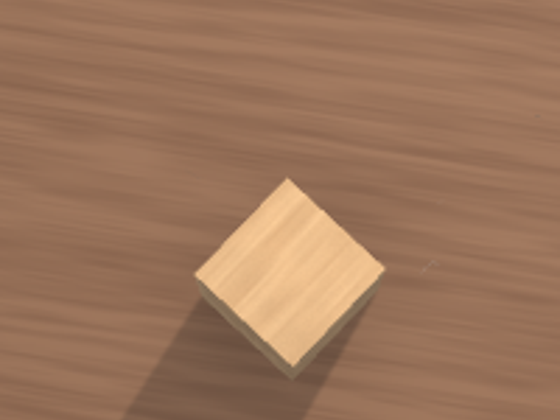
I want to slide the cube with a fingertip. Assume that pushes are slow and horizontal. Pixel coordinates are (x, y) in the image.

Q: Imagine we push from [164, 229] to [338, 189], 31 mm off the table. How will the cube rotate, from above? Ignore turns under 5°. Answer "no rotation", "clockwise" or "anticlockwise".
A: clockwise
